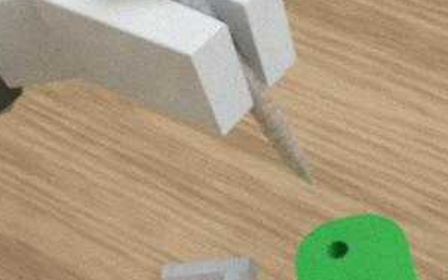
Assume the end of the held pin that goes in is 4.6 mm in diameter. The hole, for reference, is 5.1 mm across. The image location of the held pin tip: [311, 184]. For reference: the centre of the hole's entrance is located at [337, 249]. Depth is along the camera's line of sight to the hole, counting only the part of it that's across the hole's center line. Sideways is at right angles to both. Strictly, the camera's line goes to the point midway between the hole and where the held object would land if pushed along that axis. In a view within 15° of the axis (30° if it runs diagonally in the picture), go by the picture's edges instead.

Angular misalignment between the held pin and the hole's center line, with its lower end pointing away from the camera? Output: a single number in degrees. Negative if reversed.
-11
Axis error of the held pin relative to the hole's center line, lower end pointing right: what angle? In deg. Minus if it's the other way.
8
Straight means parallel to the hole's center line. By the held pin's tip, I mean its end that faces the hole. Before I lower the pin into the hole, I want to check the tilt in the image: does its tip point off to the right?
Yes
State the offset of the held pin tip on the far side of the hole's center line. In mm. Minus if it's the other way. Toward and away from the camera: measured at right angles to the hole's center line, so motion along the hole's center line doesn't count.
-0.5
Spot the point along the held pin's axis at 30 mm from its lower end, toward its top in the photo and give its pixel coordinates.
[227, 53]
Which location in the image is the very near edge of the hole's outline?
[340, 257]
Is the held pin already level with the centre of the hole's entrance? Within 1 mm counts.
no
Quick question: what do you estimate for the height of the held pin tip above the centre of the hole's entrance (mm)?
22.5 mm
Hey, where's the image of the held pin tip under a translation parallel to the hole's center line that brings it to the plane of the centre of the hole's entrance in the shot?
[339, 250]
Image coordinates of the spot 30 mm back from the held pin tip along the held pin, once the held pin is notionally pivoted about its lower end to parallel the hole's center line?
[259, 61]
